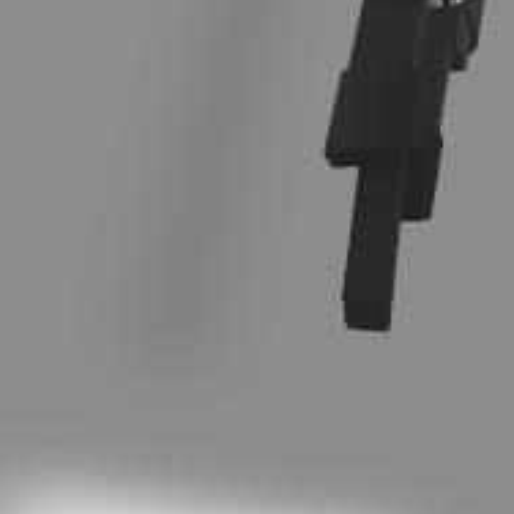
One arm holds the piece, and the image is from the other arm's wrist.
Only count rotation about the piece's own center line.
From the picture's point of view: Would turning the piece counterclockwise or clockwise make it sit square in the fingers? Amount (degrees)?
16° counterclockwise
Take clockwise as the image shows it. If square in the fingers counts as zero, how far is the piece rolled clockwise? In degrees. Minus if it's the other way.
+16
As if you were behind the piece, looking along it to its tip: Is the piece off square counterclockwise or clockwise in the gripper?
Counterclockwise
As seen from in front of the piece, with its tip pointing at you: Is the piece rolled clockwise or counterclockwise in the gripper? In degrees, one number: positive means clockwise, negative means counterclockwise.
+16
